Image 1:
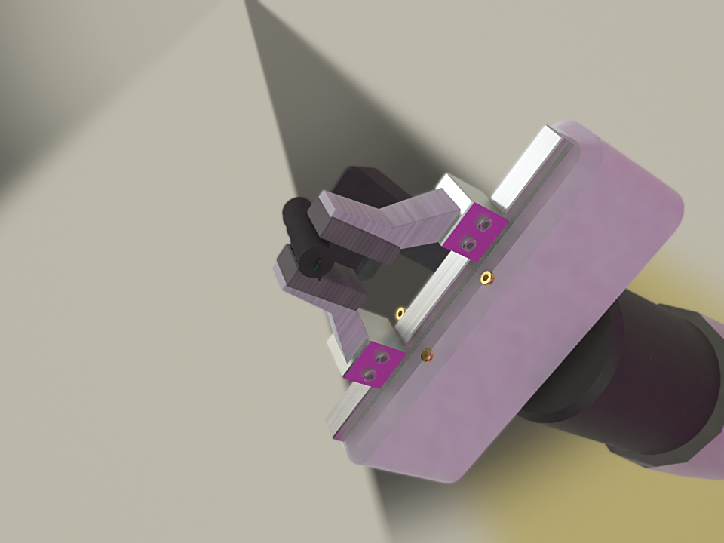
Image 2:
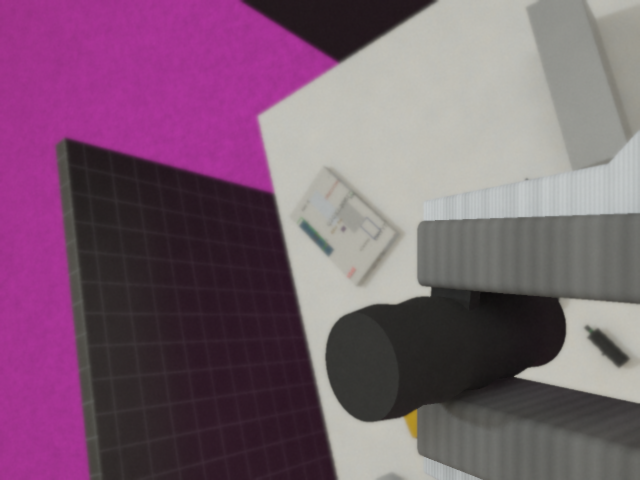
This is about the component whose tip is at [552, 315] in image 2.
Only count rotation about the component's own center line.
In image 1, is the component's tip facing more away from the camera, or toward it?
Toward

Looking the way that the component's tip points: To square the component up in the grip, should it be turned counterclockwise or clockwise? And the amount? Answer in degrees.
Counterclockwise, 9°

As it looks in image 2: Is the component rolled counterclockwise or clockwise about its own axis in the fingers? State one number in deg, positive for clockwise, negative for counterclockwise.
+9

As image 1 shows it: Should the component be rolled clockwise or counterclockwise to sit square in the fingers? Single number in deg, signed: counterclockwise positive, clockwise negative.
-9
